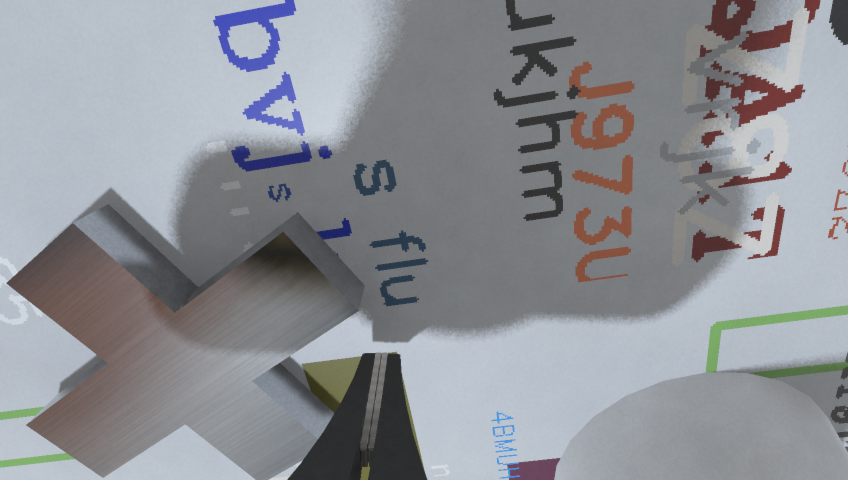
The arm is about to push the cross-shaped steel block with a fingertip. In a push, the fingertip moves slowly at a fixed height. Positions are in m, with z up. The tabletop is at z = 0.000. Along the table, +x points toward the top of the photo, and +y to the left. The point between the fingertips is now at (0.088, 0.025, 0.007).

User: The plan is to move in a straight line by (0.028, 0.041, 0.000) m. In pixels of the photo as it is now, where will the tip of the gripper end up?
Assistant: (196, 258)

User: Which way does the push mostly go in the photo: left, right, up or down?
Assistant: left

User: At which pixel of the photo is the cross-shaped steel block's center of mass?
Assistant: (191, 356)

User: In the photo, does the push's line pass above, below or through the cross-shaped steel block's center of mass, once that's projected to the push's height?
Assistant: Above it

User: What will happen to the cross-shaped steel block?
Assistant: It slides, and turns counterclockwise by about 40° (seen from above).
